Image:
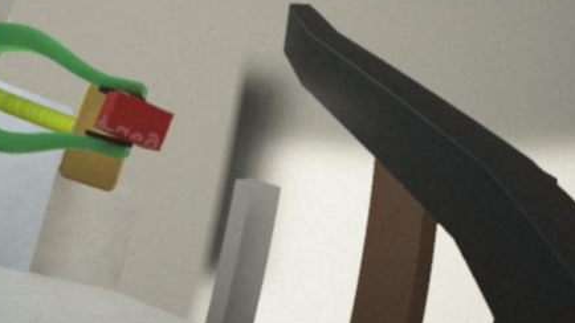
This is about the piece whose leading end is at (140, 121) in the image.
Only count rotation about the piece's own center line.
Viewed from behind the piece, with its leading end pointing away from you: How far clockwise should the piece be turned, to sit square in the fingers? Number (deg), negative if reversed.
5
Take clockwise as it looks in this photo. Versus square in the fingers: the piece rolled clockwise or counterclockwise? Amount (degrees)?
Clockwise, 5°
